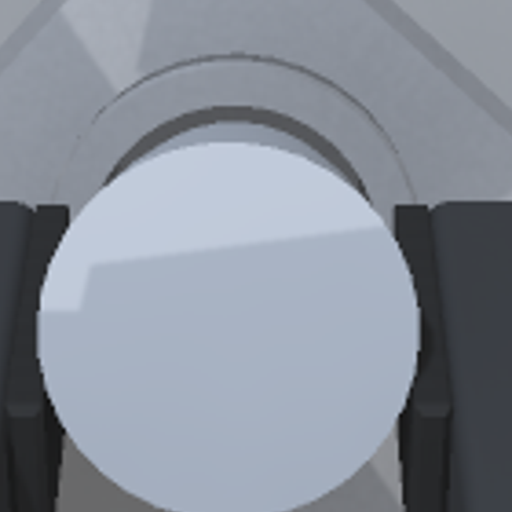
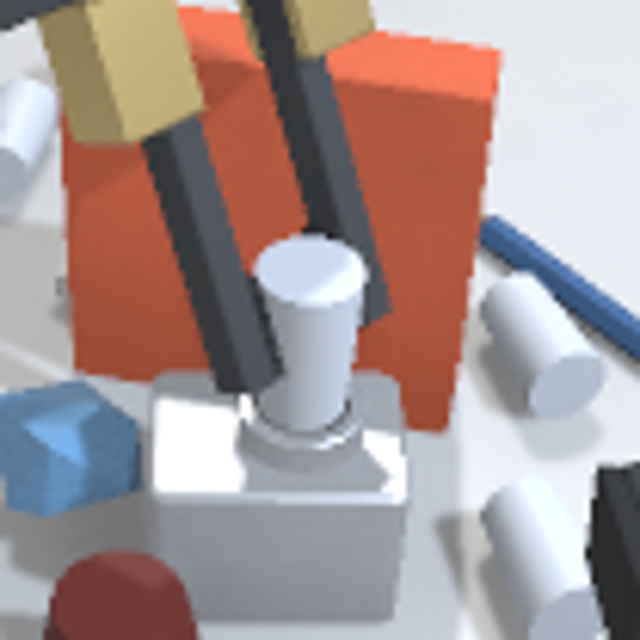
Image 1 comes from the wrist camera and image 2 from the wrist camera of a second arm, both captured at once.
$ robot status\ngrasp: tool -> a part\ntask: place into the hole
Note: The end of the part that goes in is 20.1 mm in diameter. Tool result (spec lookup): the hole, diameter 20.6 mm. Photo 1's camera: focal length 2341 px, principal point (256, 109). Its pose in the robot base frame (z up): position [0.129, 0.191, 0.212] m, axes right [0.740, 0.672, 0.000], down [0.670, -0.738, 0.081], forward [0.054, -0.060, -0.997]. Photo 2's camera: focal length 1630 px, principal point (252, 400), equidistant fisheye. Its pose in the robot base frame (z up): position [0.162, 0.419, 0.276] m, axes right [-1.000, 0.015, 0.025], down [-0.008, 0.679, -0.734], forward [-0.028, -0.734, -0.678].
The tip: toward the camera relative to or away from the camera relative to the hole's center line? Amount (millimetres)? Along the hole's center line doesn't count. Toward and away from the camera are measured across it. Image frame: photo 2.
0 mm
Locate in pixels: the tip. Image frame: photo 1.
(234, 251)
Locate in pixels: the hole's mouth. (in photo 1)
(233, 251)
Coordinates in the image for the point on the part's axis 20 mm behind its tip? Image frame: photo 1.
(231, 294)
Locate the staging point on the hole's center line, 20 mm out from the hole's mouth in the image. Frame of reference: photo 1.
(230, 296)
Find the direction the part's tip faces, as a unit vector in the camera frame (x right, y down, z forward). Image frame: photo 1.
[0.00, -0.07, 1.00]
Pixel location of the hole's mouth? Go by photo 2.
(301, 400)
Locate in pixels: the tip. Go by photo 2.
(301, 399)
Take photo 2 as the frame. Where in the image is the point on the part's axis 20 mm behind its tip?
(306, 326)
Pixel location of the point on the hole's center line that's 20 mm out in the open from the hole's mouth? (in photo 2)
(306, 326)
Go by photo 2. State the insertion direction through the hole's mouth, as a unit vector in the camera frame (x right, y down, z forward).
[-0.02, 0.73, 0.68]
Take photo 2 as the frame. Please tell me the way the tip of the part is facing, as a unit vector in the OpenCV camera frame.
[-0.03, 0.73, 0.68]
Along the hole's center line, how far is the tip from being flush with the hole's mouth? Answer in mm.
0 mm
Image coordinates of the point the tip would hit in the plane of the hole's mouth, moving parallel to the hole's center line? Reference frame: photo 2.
(301, 400)
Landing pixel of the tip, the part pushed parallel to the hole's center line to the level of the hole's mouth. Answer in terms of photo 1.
(234, 251)
